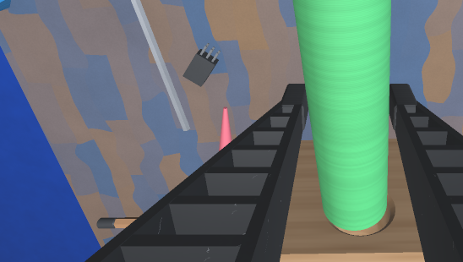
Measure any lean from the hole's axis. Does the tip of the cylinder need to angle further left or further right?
Further left
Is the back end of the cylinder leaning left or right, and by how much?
Left, 2°
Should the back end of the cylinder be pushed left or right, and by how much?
Right, 2°
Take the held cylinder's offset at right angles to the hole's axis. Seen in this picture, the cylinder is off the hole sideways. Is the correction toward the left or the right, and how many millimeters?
Toward the right, 2.1 mm
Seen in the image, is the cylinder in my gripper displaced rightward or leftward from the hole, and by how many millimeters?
Leftward, 2.1 mm
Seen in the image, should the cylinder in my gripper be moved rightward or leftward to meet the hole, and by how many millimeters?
Rightward, 2.1 mm
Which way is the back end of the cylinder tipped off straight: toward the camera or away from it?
The back end is tipped toward the camera.
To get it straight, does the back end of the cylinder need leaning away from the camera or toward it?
Away from the camera
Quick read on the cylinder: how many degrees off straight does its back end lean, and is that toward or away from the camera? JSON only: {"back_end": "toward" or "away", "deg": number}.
{"back_end": "toward", "deg": 8}
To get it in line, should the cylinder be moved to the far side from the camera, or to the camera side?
To the far side from the camera, 3.5 mm.
